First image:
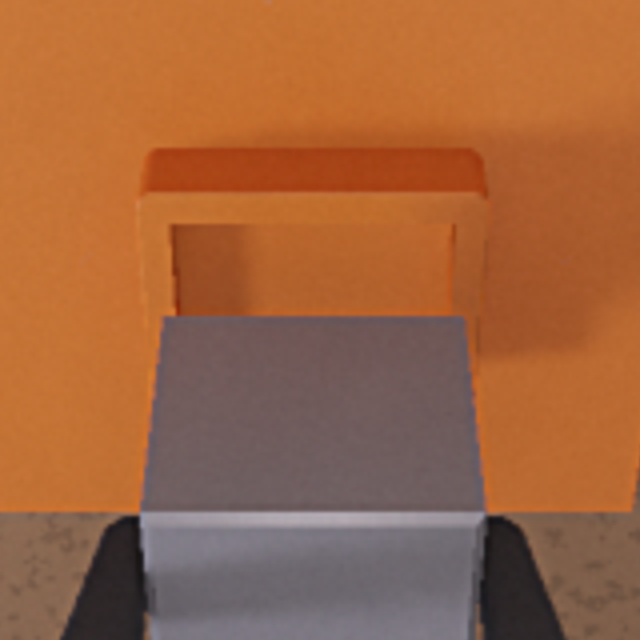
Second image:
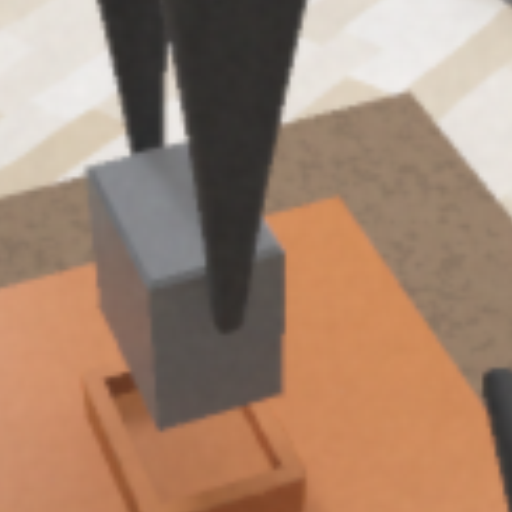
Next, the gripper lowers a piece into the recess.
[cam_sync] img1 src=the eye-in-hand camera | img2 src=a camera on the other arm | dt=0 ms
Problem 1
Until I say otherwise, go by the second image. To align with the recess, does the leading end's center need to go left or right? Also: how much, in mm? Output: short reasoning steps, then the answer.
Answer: Leading end at (188, 354), recess at (190, 421)
Gap along the axis ≈ 18.1 mm
Pushed straight in, it lands at (192, 421)
Its miss has a component of 1.9 px right
Scale that way ≈ 5.27 px/mm
Offset = 1.9 / 5.27 = 0.4 mm
=> 0.4 mm left
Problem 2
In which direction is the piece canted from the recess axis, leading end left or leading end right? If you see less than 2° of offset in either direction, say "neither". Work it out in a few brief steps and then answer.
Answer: Leading end at (188, 354)
30 mm back along its center line: (182, 226)
If it were straight, that would be at (182, 226)
The difference has a component of 0.1 px left
At about 6.02 px/mm, that's 0.1 / 6.02 = 0.0 mm
Its rear end leans asin(0.0 / 30) = 0° that way
=> neither
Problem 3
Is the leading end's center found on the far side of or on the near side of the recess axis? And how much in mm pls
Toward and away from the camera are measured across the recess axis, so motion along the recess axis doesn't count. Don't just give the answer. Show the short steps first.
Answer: The second image: leading end at (188, 354), recess at (190, 421)
The first image: leading end at (313, 395), recess at (312, 308)
Let g be the gap along the axis, d the offset away from the second image's camera, and s the offset to the right in the second image
s ≈ 0.4 mm
In the second image it looks 12.1 mm out along the axis: 0.67 g + 0.74 d = 12.1
In the first image it looks 0.1 mm across the axis (right is positive): -0.95 d + 0.31 s = 0.1
Solving: g = 18.0 mm, d = 0.0 mm
=> 0.0 mm
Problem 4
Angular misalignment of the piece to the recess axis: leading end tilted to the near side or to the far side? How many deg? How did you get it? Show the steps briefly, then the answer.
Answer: If it were straight, the piece would be seen about 45° from end-on
It's seen about 45° from end-on
Its rear end leans 45 - 45 = 0°
=> 0°
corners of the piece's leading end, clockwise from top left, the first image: (172, 317), (454, 317), (444, 468), (182, 468)
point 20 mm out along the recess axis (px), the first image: (312, 408)
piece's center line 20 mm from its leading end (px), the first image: (313, 510)
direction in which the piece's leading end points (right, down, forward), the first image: [0.00, -0.67, 0.74]
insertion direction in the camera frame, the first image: [0.00, -0.67, 0.74]
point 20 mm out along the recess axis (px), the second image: (186, 346)
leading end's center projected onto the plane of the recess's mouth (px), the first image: (313, 306)
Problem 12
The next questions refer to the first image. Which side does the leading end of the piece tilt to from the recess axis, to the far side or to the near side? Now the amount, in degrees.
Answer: 0°
